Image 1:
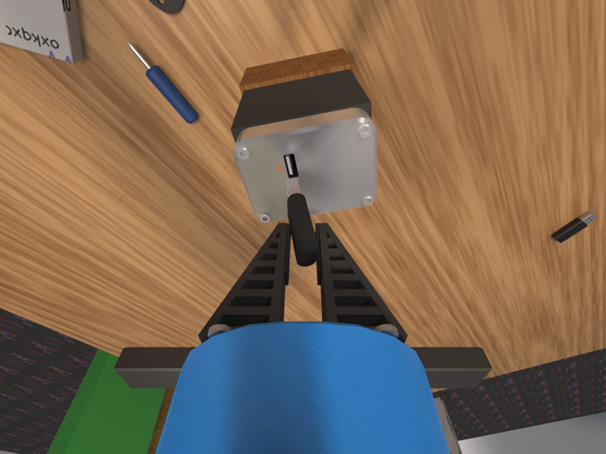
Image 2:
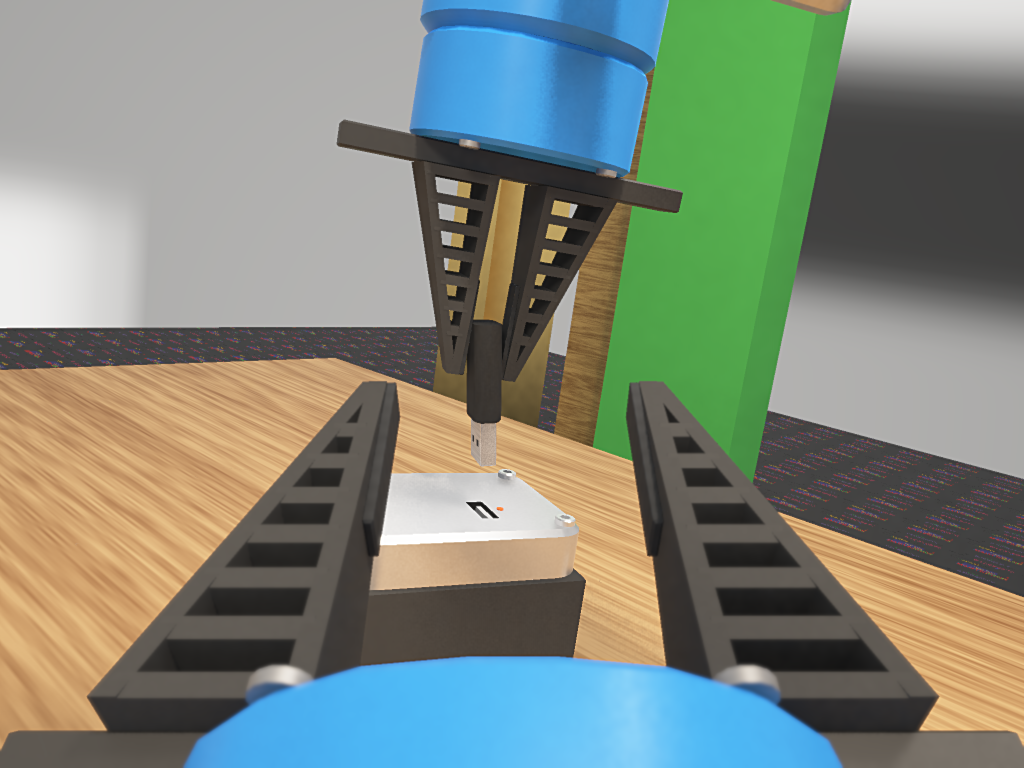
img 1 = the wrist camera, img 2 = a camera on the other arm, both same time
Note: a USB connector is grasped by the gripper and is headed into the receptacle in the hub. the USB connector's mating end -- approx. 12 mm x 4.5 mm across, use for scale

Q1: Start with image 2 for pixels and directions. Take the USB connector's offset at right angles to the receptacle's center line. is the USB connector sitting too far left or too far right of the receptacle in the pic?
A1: too far left
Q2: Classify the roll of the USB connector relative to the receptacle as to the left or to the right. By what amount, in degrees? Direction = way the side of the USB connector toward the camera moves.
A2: left, 10.0°
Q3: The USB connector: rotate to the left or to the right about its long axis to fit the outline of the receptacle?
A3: right
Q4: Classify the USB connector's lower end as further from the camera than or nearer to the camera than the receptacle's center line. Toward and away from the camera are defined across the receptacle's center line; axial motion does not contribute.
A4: further
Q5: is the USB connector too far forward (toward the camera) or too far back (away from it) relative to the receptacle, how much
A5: too far back, 4.7 mm
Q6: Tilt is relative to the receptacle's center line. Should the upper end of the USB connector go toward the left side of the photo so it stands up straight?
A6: No
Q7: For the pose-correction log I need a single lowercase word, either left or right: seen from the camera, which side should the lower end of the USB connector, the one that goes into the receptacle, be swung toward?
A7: left
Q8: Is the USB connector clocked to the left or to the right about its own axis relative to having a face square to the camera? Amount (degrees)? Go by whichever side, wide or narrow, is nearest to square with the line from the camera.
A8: right, 13.0°
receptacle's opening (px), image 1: (291, 166)
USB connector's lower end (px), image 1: (292, 190)
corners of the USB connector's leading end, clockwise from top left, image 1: (287, 179), (297, 178), (297, 200), (287, 201)
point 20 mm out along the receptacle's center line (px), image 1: (291, 190)
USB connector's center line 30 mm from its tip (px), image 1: (303, 237)
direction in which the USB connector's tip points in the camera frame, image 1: [-0.16, -0.68, 0.72]
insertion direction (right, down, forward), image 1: [-0.04, -0.66, 0.75]
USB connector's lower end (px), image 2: (483, 460)
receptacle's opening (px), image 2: (482, 509)
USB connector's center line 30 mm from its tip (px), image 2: (484, 352)
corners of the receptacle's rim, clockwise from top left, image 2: (465, 501), (481, 501), (499, 518), (482, 518)
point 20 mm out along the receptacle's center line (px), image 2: (491, 439)
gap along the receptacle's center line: 12.6 mm
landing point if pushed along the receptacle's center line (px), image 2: (477, 503)
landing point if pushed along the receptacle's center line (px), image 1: (292, 175)
